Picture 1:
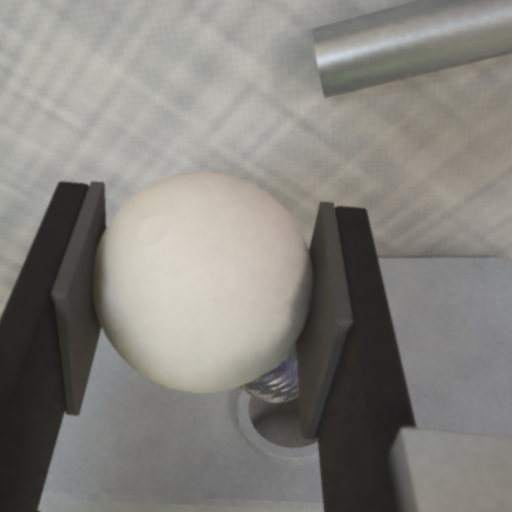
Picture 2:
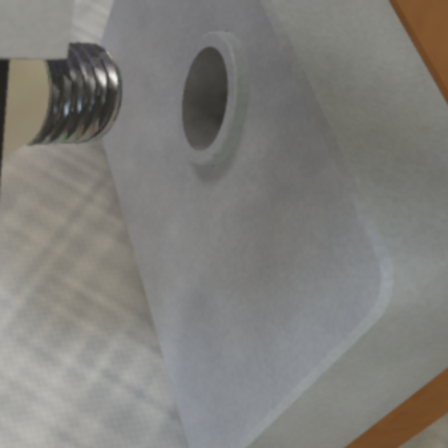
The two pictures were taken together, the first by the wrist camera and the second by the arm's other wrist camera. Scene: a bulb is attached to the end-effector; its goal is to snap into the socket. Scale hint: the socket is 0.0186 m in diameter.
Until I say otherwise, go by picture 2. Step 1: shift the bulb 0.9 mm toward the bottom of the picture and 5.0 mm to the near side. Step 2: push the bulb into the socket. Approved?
Not yet. That move goes the wrong way. Tilt the bulb's back end 25° to the far side, pivoting on its leading end. Shift the bulb 0.9 mm toward the bottom of the picture and 5.0 mm to the far side. Then guide it straight in.
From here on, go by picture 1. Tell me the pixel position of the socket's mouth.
[290, 409]
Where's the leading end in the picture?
[278, 361]
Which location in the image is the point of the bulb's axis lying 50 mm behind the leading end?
[159, 237]
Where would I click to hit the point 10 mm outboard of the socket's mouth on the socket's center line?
[292, 384]
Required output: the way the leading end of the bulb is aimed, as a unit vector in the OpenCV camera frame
[0.42, 0.41, 0.81]
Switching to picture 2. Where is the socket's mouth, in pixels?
[203, 99]
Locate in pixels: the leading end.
[91, 94]
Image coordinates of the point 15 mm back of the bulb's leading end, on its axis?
[25, 94]
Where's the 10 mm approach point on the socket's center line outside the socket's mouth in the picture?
[153, 99]
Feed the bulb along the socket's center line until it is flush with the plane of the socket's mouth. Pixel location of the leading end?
[216, 95]
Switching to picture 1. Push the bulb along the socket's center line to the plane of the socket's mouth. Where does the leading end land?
[276, 425]
